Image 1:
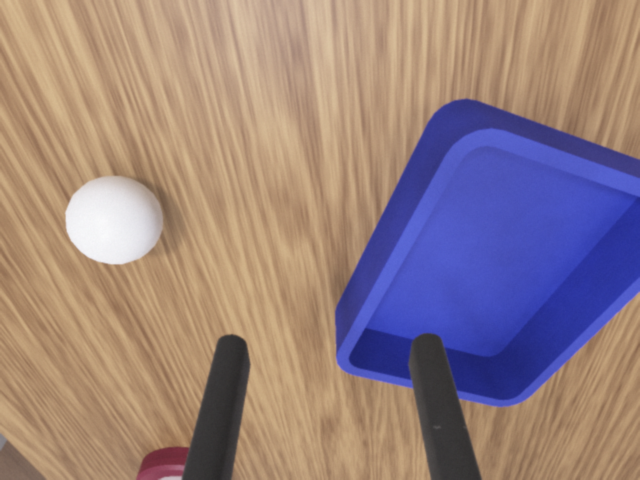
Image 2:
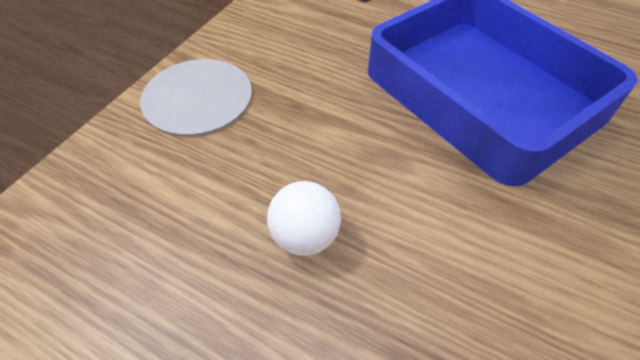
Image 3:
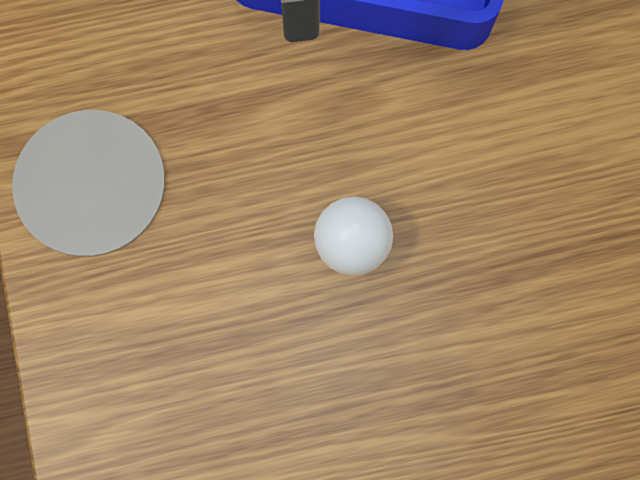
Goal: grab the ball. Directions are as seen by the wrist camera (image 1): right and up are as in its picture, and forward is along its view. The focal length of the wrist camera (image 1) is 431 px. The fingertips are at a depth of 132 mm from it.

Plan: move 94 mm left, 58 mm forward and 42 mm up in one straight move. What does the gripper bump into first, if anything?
Nothing

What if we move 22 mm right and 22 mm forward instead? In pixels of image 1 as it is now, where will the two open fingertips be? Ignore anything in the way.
[320, 335] and [458, 334]

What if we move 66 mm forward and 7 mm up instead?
[272, 298] and [379, 297]

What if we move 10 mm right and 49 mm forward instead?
[292, 321] and [408, 320]

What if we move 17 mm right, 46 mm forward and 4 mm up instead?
[309, 313] and [428, 312]

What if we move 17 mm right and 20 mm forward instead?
[307, 336] and [446, 335]

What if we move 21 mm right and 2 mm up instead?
[317, 343] and [477, 342]

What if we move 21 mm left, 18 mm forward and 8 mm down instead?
[198, 361] and [338, 360]

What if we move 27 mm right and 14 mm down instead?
[338, 395] and [498, 394]
